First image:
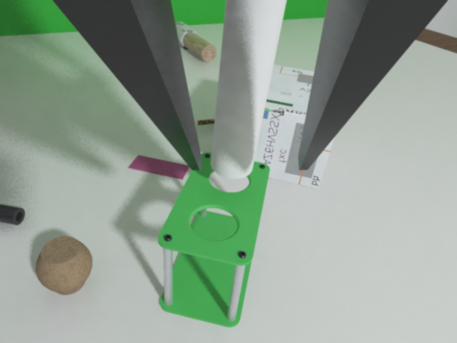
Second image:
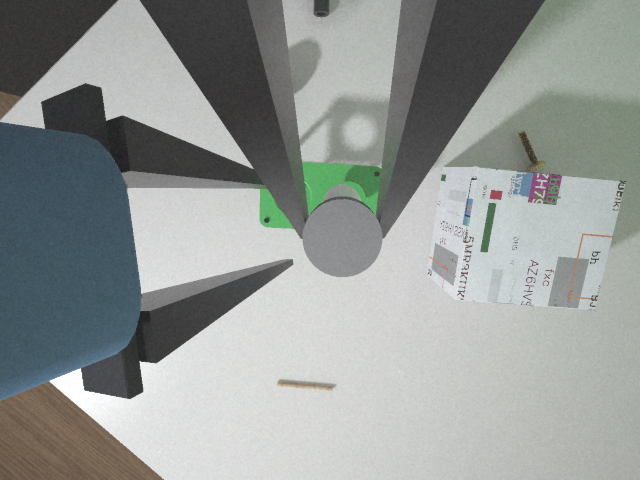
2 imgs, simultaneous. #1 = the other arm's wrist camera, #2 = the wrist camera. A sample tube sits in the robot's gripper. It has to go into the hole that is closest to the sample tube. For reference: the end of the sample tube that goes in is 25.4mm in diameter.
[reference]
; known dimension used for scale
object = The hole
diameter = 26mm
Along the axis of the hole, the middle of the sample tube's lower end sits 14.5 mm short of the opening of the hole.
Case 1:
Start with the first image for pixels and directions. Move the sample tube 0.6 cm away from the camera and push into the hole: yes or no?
No. Tilt the sample tube's tail end 6° away from the camera, pivoting on its leading end. Then make that move, and slide it straight in.
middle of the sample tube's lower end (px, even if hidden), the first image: [231, 165]
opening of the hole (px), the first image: [229, 178]
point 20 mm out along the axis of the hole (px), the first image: [232, 152]
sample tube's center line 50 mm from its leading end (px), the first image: [242, 91]
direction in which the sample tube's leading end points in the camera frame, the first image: [-0.10, 0.74, 0.67]
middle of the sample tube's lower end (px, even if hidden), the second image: [342, 202]
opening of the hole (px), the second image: [348, 199]
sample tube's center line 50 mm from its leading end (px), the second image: [342, 212]
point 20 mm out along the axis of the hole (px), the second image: [352, 201]
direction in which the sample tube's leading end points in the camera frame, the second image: [0.06, -0.21, 0.98]
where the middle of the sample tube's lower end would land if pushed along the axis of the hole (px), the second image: [340, 200]
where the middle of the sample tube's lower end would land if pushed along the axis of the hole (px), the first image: [229, 184]
